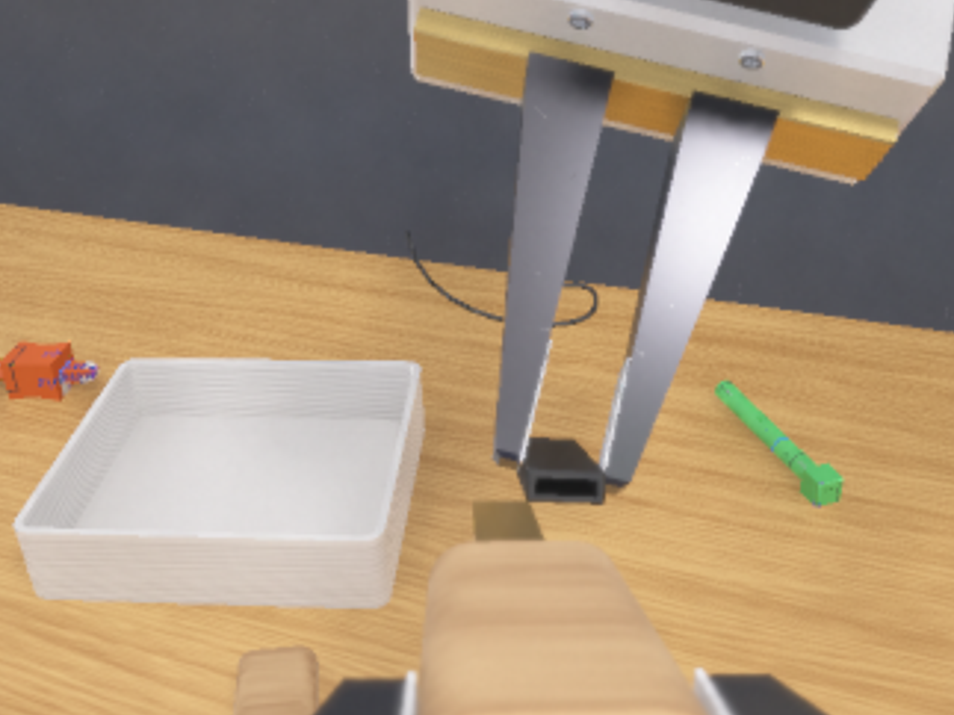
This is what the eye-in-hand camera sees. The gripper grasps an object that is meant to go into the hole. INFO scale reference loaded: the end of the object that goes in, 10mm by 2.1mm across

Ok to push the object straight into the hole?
Not yet. Turn the object 2.9° clockwise, as seen from its back end. Shift the object 12 mm right and 3 mm toward the top of the picture. Then push it straight in.
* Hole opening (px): [566, 487]
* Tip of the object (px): [499, 503]
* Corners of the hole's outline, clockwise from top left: [535, 477], [598, 479], [597, 497], [534, 494]
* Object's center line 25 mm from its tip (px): [506, 532]
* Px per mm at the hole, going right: 5.7
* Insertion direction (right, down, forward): [-0.01, -0.08, 1.00]
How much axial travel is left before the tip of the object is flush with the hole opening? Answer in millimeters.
Can't tell exactly when looking along the axis: about 0 to 12 mm. A side view would help.
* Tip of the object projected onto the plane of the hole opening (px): [499, 503]
